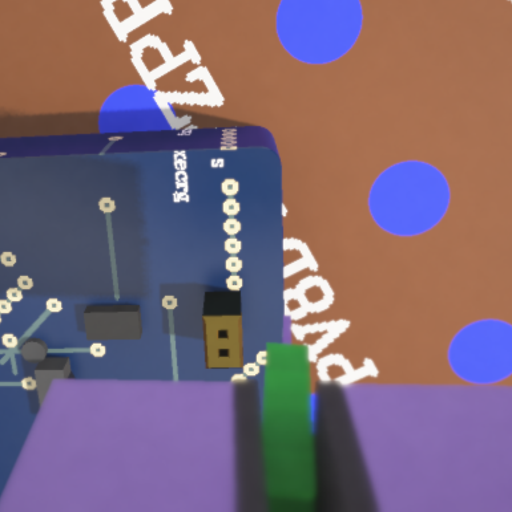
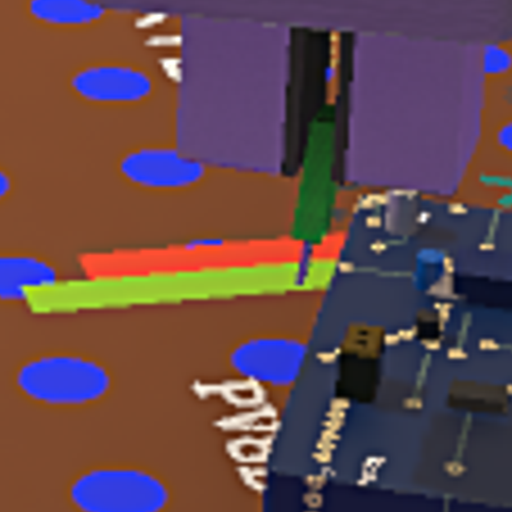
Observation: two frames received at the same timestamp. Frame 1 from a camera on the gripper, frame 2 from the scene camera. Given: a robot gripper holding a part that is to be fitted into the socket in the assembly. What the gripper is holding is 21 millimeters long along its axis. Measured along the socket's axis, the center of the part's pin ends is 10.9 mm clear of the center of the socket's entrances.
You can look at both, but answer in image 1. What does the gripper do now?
Swing the part's tail end 5° right and 6° towards the camera, pivoting on its tip. Roll it 3° counterclockwise, as seen from its tail end. Move the part 7 mm left and 8 mm away from the camera. Then guide it straight in.
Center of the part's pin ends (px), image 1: [286, 329]
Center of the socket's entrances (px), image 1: [223, 344]
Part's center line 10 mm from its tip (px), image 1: [286, 403]
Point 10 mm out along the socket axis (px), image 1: [221, 396]
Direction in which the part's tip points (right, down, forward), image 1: [0.14, -0.40, 0.90]
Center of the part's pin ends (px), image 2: [301, 280]
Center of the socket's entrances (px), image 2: [362, 337]
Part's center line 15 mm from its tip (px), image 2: [323, 161]
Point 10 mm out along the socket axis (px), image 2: [368, 263]
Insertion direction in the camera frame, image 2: [-0.04, 0.88, 0.47]
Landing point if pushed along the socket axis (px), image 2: [295, 362]
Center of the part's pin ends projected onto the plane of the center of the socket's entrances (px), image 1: [278, 280]
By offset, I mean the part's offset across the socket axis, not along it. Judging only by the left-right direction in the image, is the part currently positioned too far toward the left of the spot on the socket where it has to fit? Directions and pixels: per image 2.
Yes
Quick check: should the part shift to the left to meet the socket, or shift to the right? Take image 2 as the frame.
It should shift to the right.
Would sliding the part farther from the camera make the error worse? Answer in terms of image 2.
No
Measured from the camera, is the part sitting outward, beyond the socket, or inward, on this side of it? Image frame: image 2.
Inward
